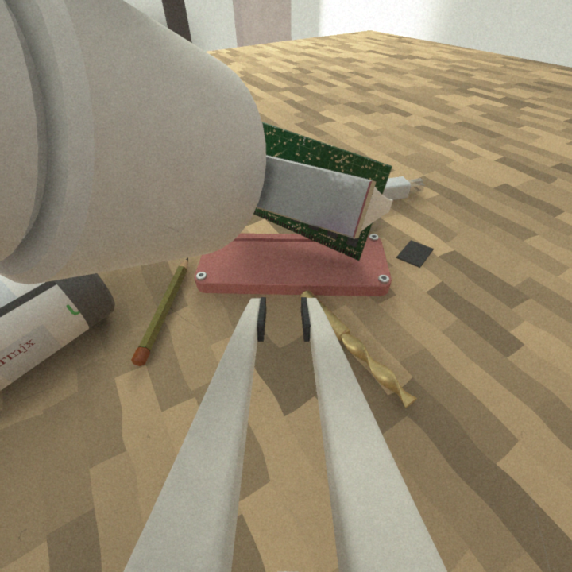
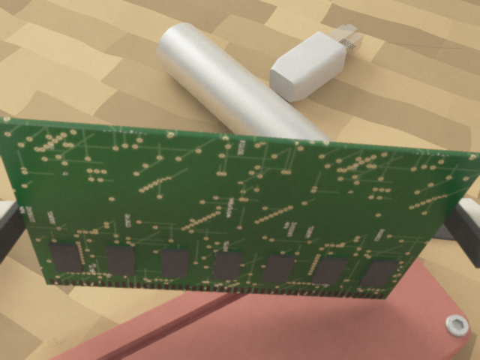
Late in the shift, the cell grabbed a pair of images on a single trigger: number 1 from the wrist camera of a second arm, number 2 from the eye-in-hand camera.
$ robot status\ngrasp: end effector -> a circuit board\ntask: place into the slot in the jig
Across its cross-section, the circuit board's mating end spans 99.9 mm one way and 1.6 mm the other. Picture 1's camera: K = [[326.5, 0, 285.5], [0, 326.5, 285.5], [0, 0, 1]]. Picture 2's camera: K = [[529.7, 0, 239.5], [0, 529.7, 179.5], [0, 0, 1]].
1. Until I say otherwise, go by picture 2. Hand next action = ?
Tilt the circuit board's upper end 7° to the left, pivoting on its leading end. Roll it 28° anticlockwise, as seen from its upper end. Then slide it straight in.
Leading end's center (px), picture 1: x=294, y=232
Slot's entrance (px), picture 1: x=294, y=240
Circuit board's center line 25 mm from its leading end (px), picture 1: x=299, y=201
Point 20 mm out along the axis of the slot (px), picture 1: x=294, y=216
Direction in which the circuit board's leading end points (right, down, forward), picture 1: [-0.09, 0.68, 0.73]
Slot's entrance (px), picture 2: x=222, y=301
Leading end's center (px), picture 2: x=221, y=290
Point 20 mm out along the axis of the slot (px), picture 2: x=221, y=271
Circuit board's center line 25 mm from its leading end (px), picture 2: x=230, y=246
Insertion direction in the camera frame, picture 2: [-0.01, 0.59, 0.81]
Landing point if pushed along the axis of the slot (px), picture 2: x=221, y=299
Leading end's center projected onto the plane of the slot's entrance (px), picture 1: x=294, y=239
